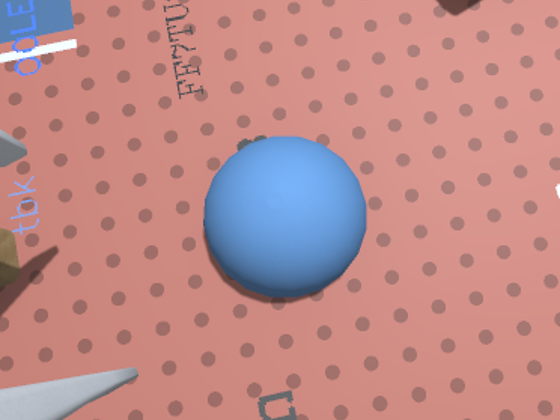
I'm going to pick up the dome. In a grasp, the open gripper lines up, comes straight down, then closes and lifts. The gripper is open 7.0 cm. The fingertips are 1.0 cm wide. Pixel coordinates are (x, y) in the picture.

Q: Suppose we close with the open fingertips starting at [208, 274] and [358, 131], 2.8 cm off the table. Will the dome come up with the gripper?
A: No
